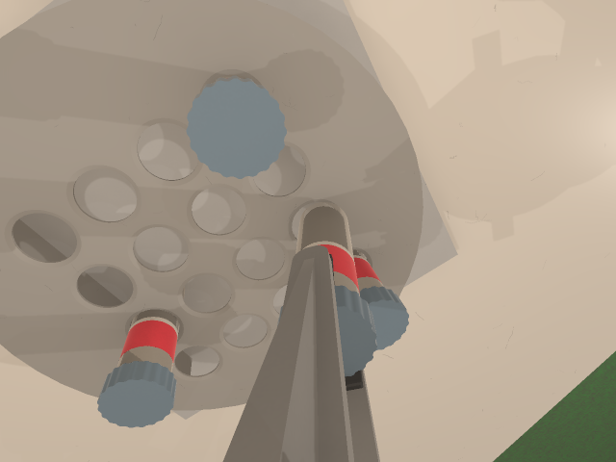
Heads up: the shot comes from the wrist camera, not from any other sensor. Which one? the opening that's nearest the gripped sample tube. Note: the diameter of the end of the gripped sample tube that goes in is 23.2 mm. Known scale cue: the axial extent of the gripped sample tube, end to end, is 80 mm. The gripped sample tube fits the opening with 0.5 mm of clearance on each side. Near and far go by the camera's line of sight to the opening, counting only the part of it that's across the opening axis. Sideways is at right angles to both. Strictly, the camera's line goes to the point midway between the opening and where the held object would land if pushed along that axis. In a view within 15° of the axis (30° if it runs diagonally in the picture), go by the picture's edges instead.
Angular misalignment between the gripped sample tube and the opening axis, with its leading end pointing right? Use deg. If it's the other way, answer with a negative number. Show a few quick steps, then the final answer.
Leading end at (323, 223)
10 mm back along its center line: (323, 233)
If it were straight, that would be at (328, 233)
The difference has a component of 4.4 px left
At about 2.2 px/mm, that's 4.4 / 2.2 = 2.0 mm
Its tail end leans asin(2.0 / 10) = 12° that way, so its leading end points right
Answer: 12

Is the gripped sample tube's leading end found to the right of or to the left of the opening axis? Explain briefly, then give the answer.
Leading end at (323, 223), opening at (316, 225)
Gap along the axis ≈ 3.2 mm
Pushed straight in, it lands at (322, 220)
Its miss has a component of 7.2 px right
Scale that way ≈ 2.05 px/mm
Offset = 7.2 / 2.05 = 3.5 mm
Answer: Right

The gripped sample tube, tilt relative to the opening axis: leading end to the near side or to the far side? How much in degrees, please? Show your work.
Leading end at (323, 223)
10 mm back along its center line: (323, 233)
If it were straight, that would be at (328, 233)
The difference has a component of 2.1 px to the near side
At about 1.87 px/mm, that's 2.1 / 1.87 = 1.1 mm
Its tail end leans asin(1.1 / 10) = 6° that way, so its leading end points to the far side
Answer: 6° to the far side

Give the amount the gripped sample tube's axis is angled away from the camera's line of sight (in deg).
26

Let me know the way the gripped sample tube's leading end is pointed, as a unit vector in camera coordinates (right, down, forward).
[0.03, -0.45, 0.89]
